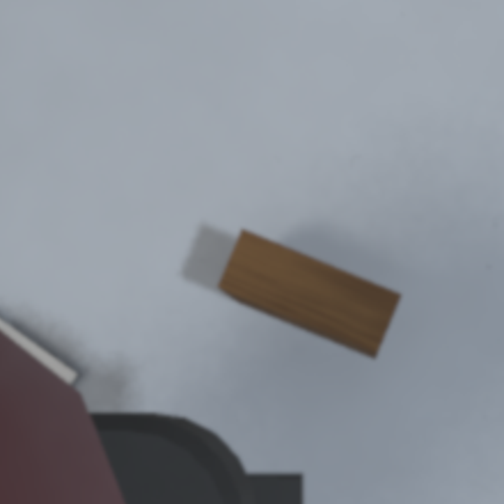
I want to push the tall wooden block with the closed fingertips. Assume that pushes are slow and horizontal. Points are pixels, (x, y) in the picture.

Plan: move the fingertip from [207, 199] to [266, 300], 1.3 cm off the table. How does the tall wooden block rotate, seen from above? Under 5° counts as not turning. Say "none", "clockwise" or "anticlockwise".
anticlockwise

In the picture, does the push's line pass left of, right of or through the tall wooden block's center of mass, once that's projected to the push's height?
Left of it

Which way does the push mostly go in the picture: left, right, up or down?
down
